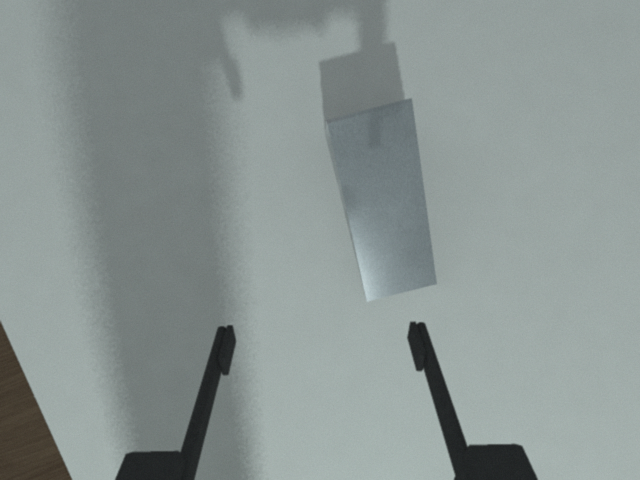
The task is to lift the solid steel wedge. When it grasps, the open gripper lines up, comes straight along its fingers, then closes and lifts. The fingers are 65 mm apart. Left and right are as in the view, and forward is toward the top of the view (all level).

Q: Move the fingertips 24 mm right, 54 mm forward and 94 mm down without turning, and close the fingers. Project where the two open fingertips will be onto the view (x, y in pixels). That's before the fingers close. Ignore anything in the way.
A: (307, 199) and (410, 197)

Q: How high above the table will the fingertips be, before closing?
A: 8 mm

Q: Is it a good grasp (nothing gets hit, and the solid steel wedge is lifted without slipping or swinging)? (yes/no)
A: no

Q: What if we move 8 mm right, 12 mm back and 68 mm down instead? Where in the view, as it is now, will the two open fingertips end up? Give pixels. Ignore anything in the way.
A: (277, 314) and (391, 311)

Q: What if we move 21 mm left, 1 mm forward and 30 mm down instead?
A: (205, 309) and (347, 306)

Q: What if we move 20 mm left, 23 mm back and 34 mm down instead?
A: (210, 357) and (347, 354)

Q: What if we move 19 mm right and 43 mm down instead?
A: (294, 303) and (424, 300)

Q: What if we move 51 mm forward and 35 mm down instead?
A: (251, 199) and (390, 196)

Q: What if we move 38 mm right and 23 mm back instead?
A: (336, 391) and (507, 388)

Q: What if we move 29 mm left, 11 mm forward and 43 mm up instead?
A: (78, 348) and (338, 343)

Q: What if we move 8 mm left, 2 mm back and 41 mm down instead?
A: (237, 308) and (370, 306)
